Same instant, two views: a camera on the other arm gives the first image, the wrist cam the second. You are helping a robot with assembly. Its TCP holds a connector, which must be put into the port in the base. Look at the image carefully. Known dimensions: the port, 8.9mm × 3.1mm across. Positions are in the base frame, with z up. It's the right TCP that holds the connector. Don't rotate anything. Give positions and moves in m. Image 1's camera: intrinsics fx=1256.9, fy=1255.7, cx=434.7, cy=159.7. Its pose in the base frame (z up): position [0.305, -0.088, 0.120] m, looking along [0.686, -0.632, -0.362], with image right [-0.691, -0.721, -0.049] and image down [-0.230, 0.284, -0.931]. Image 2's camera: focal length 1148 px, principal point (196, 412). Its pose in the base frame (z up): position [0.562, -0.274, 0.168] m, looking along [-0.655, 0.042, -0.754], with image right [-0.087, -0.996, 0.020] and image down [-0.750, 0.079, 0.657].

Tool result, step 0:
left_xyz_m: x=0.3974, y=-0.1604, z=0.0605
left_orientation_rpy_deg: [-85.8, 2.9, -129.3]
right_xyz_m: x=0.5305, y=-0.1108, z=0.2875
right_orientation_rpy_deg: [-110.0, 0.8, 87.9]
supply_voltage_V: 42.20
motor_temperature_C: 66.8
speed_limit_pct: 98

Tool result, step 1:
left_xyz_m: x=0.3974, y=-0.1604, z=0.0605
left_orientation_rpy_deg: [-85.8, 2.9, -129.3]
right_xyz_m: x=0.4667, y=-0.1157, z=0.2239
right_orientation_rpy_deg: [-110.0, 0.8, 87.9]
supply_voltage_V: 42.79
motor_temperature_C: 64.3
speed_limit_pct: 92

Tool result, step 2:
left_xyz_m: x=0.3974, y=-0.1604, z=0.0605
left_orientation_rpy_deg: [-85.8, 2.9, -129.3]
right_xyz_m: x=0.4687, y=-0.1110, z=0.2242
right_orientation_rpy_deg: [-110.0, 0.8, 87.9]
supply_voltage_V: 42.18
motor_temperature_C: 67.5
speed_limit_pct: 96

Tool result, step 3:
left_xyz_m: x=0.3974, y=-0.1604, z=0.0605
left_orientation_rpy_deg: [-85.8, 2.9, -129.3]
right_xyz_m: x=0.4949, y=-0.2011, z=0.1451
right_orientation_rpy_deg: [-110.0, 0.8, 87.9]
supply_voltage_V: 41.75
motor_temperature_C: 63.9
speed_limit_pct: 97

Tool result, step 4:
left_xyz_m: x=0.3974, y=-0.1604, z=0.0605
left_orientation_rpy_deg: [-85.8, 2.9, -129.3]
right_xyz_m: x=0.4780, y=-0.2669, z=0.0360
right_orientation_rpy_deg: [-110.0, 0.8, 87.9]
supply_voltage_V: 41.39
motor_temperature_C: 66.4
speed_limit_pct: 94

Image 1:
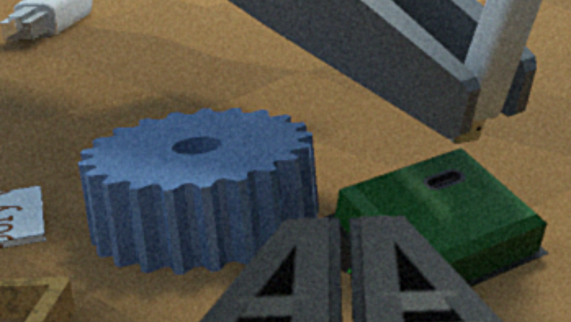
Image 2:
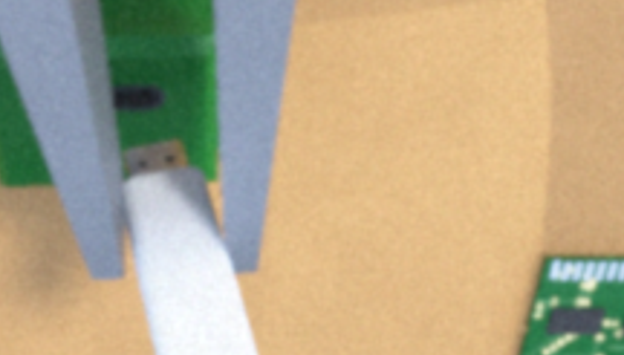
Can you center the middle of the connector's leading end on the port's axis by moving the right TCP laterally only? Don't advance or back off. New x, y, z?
x=0.4781, y=-0.2635, z=0.0360

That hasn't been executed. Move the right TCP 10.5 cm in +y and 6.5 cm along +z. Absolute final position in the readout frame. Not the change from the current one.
x=0.4780, y=-0.1619, z=0.1010
